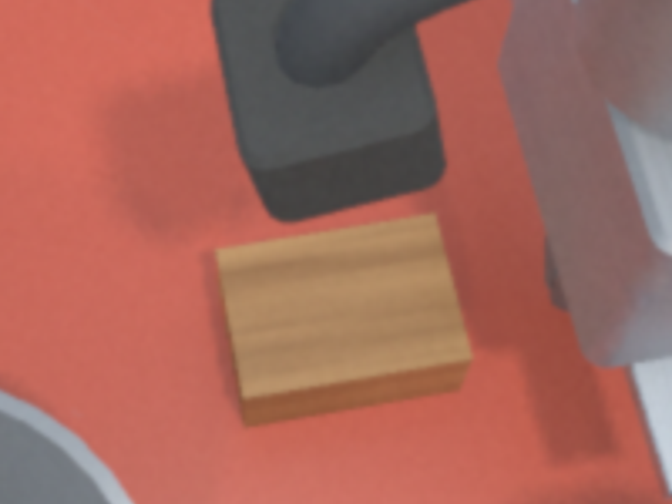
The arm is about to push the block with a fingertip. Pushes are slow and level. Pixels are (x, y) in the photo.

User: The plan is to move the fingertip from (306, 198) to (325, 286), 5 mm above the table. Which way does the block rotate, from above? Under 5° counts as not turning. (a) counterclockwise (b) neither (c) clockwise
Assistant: b
